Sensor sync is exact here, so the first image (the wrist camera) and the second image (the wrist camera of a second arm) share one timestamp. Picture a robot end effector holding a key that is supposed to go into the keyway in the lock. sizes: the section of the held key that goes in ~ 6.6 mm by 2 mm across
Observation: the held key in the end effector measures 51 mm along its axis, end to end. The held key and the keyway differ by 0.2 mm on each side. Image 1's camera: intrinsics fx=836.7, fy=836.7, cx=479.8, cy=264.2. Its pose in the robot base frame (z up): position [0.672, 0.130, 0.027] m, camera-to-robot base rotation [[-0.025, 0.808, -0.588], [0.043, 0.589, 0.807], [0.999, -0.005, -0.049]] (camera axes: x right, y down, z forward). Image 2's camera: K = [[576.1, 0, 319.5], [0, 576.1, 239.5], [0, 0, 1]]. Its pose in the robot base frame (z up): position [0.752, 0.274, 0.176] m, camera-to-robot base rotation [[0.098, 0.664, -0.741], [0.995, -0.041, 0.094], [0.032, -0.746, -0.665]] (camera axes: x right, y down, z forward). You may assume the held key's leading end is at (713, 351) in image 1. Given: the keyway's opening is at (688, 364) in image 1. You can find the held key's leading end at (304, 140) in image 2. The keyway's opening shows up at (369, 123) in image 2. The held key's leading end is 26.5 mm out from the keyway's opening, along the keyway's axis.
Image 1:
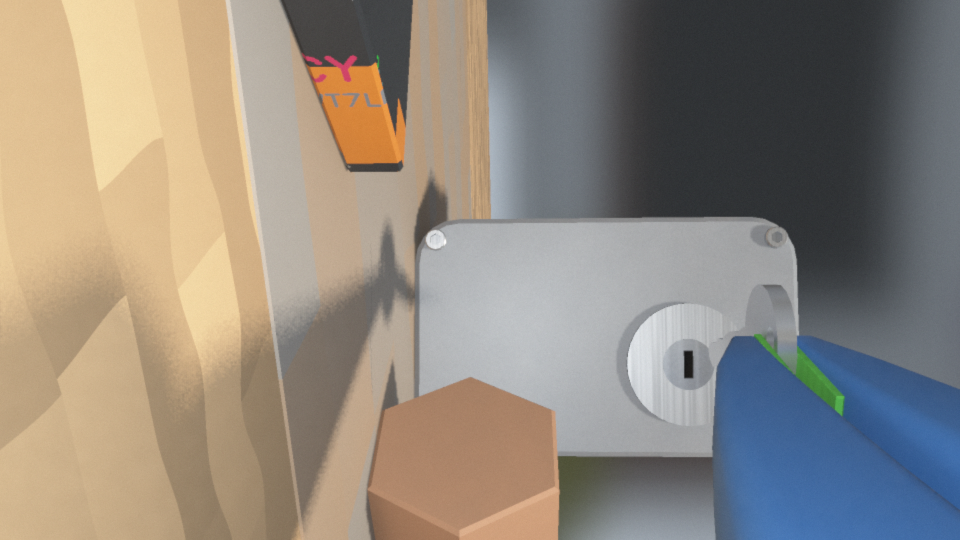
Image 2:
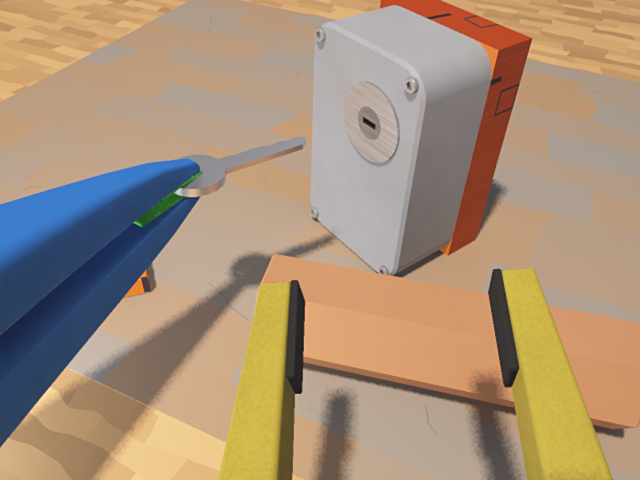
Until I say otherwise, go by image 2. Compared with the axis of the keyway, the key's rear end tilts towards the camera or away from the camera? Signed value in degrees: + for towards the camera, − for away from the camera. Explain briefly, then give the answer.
If it were straight, the key would be seen about 59° from end-on
It's seen about 62° from end-on
Its rear end leans 62 - 59 = 3° away from the camera, so its tip points towards the camera
Answer: -3

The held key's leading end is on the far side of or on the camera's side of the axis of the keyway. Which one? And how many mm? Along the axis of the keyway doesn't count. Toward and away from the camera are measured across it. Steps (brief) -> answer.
Tip at (304, 140), keyway at (369, 123)
Gap along the axis ≈ 26.5 mm
Pushed straight in, it lands at (362, 118)
Its miss has a component of 4.9 px away from the camera
Scale that way ≈ 1.64 px/mm
Offset = 4.9 / 1.64 = 3.0 mm
Answer: 3.0 mm to the far side

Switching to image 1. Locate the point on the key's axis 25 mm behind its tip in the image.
(743, 346)

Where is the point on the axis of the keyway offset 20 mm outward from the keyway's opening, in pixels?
(706, 368)

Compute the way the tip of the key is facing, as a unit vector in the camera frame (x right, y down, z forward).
[0.05, 0.14, 0.99]

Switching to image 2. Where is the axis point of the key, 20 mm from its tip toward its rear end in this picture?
(254, 156)

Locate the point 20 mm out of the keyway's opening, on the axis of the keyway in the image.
(326, 139)

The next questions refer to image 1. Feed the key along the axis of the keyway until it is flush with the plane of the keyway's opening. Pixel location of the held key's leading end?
(688, 348)

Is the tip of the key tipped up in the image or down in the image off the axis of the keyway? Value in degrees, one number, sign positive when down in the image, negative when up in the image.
4
